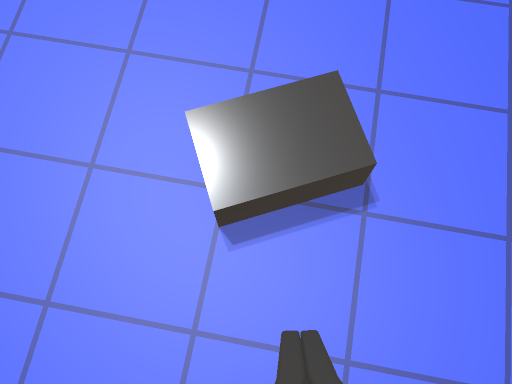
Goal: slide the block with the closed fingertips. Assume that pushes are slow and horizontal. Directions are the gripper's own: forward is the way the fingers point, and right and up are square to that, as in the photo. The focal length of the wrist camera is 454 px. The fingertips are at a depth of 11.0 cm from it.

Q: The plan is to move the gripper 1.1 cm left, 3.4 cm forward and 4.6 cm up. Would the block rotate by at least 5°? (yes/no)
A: yes

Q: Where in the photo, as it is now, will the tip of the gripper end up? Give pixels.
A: (249, 145)

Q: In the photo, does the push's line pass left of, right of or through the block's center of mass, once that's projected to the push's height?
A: Left of it

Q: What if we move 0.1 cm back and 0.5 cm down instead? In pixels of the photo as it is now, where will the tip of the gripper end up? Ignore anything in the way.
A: (299, 380)

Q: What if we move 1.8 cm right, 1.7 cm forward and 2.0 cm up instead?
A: (361, 254)
